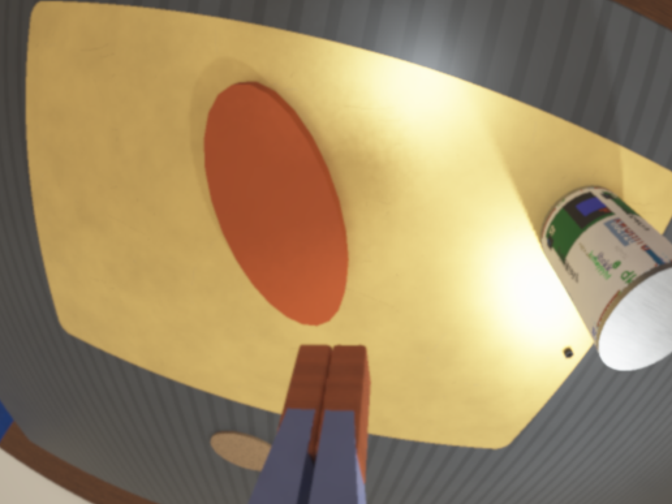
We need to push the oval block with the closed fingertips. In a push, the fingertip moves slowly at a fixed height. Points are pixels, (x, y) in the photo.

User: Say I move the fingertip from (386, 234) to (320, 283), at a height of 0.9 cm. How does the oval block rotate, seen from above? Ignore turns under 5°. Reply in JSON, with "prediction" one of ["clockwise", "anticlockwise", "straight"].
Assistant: {"prediction": "clockwise"}
